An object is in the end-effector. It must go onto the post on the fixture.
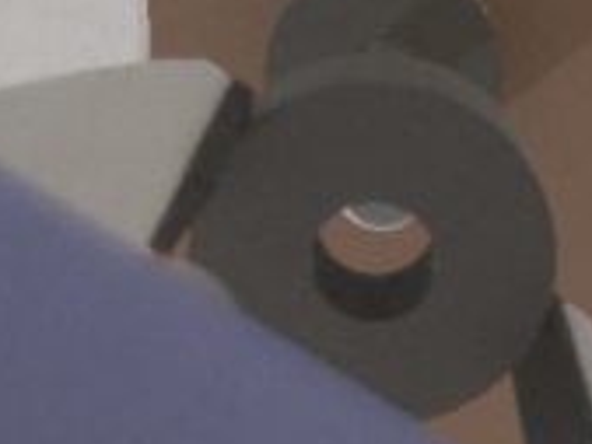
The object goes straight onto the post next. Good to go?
Yes. It's lined up and straight, so push it straight on.
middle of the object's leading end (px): (375, 219)
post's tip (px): (381, 188)
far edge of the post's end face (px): (380, 226)
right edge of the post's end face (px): (422, 189)
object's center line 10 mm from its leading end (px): (374, 257)
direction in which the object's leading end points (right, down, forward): [-0.04, -0.40, 0.92]
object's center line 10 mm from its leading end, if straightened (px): (374, 257)
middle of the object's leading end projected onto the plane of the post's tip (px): (376, 193)
